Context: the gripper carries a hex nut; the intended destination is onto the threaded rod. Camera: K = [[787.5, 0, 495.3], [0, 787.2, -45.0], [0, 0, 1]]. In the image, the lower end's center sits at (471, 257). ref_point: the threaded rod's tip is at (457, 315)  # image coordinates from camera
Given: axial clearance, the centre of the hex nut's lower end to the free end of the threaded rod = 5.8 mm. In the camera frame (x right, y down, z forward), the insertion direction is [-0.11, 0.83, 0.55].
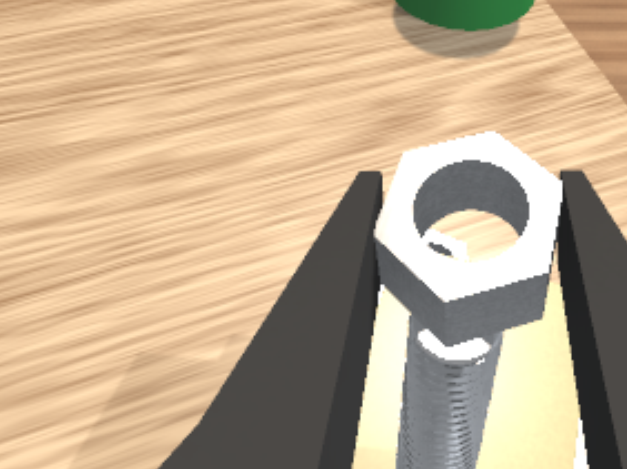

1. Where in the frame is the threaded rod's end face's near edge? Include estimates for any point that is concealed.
(450, 362)
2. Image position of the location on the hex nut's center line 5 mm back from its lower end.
(471, 229)
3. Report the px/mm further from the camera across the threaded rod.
9.3
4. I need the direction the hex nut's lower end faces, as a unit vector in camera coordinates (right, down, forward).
[-0.02, 0.78, 0.62]
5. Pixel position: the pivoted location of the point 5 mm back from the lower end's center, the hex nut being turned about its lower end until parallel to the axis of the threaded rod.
(475, 226)
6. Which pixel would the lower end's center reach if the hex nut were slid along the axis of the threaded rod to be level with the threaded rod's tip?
(465, 292)
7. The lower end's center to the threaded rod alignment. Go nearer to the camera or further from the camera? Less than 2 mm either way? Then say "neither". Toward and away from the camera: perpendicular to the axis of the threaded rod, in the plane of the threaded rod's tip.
Nearer
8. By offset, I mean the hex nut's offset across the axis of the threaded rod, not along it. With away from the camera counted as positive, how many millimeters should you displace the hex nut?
-3 mm
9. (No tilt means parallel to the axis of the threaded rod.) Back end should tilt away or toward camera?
away
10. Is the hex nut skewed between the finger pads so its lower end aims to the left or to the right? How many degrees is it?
0°
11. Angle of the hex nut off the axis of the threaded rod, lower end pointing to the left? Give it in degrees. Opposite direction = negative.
-5
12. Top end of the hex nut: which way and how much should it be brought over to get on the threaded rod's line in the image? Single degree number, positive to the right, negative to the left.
5°
